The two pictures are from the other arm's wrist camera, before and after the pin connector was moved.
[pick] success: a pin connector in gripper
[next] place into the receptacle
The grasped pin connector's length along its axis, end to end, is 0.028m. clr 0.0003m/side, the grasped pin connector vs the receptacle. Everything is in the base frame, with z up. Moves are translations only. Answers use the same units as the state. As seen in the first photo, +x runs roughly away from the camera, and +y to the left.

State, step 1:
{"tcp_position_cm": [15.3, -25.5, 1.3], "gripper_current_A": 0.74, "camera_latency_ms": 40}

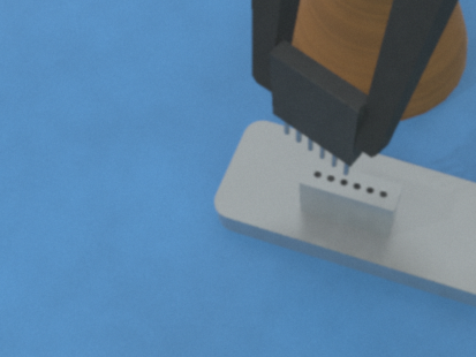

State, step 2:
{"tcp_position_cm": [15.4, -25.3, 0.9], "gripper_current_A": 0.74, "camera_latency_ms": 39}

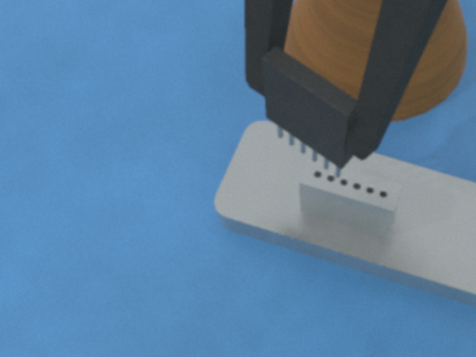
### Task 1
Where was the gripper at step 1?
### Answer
[15.3, -25.5, 1.3]
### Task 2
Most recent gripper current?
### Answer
0.74 A
